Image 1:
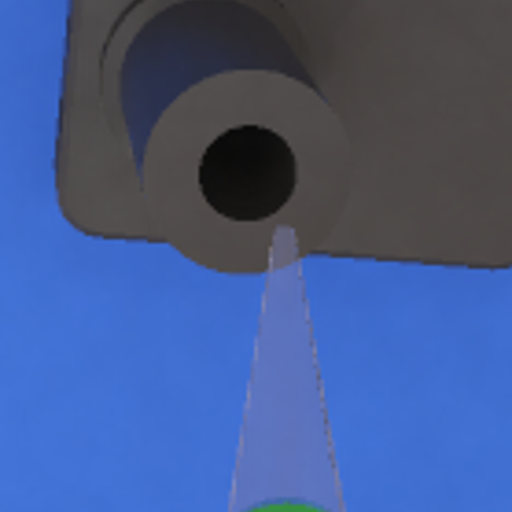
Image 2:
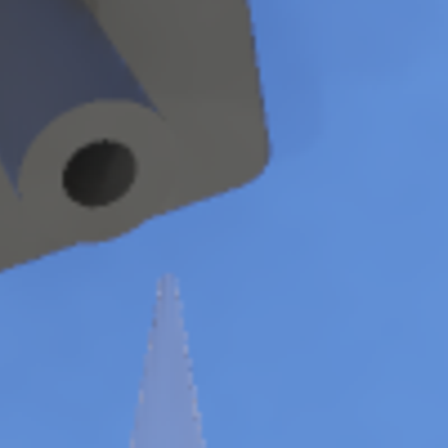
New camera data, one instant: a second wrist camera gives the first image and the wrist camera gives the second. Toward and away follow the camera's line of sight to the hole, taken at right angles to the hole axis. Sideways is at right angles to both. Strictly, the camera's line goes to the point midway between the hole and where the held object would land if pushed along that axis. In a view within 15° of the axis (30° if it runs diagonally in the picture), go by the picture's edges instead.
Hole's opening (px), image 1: (248, 173)
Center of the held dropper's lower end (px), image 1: (284, 234)
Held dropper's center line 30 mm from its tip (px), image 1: (286, 481)
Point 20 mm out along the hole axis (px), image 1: (276, 235)
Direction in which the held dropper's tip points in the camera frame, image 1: [-0.01, -0.60, 0.80]
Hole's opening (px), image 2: (99, 174)
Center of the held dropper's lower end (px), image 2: (168, 280)
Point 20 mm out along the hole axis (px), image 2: (156, 270)
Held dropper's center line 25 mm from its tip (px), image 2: (167, 435)
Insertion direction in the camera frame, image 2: [-0.35, -0.58, 0.73]
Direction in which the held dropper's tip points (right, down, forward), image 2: [-0.01, -0.60, 0.80]
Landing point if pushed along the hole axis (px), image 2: (105, 174)
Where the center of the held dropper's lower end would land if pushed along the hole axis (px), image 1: (252, 167)
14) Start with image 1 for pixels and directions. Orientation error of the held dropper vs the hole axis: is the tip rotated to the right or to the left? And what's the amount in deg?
Right, 14°
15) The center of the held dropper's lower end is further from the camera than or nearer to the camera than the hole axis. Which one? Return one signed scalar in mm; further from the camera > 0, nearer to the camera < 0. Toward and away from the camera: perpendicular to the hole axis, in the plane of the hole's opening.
-0.4
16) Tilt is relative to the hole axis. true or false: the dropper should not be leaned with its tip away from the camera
false
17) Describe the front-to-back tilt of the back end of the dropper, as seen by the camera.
Leaning away from the camera
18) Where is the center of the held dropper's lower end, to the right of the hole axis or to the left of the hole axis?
Right
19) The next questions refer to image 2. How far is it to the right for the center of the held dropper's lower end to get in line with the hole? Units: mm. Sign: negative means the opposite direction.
-0.6
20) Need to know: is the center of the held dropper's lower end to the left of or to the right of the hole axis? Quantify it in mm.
Right, 0.6 mm
